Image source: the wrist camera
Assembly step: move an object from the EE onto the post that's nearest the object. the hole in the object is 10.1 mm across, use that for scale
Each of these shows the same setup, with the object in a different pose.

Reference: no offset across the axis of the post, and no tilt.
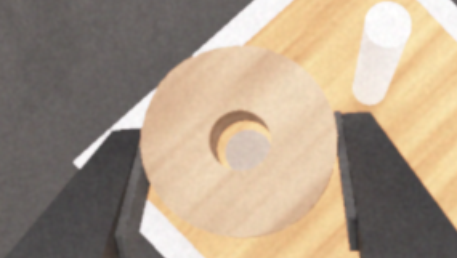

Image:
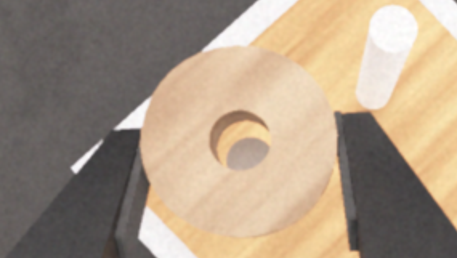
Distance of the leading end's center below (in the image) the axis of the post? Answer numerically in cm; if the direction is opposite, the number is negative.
-0.2
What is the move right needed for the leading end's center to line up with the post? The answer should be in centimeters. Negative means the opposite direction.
0.1
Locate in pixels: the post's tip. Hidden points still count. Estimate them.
(250, 160)

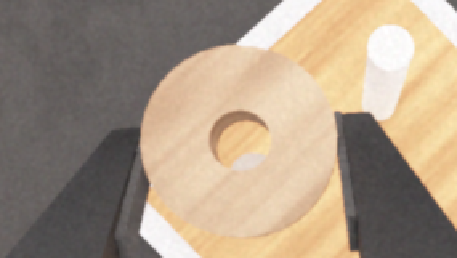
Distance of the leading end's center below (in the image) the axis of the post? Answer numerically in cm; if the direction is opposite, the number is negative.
-0.4
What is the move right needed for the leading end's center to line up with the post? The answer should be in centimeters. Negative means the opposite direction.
0.0
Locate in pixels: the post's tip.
(253, 175)

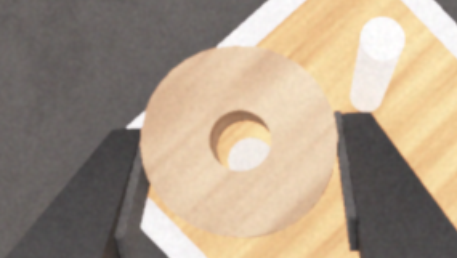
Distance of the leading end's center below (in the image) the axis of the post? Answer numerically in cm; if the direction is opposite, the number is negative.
0.0
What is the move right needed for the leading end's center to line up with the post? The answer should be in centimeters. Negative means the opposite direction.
0.0
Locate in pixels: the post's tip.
(251, 160)

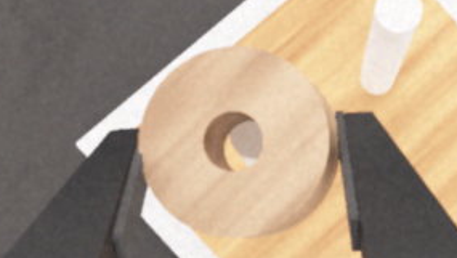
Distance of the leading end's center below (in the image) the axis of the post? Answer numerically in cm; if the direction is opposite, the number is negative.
0.3
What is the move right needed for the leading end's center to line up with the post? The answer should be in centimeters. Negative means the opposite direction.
0.0
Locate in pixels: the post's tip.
(253, 134)

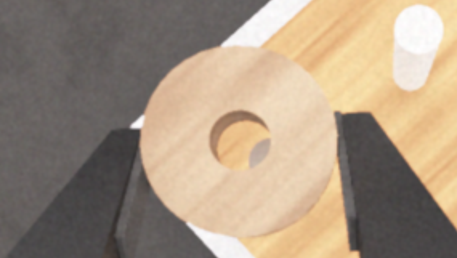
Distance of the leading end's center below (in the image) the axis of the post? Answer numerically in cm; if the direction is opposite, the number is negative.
-0.2
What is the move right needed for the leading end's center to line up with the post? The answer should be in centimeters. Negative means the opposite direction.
0.4
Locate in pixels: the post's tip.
(272, 161)

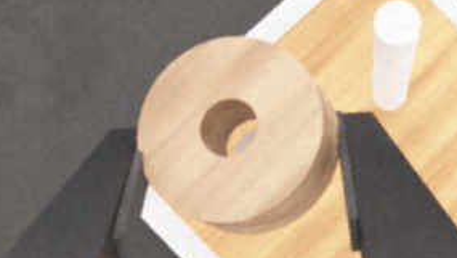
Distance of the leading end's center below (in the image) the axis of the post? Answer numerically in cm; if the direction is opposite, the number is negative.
0.0
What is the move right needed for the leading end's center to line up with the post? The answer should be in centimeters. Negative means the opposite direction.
0.0
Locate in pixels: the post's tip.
(258, 151)

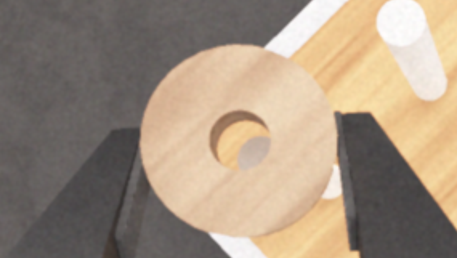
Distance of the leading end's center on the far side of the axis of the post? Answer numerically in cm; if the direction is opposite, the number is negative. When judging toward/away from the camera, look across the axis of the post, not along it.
0.2
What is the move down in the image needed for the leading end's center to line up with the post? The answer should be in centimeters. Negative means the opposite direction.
0.1
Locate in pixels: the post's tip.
(260, 159)
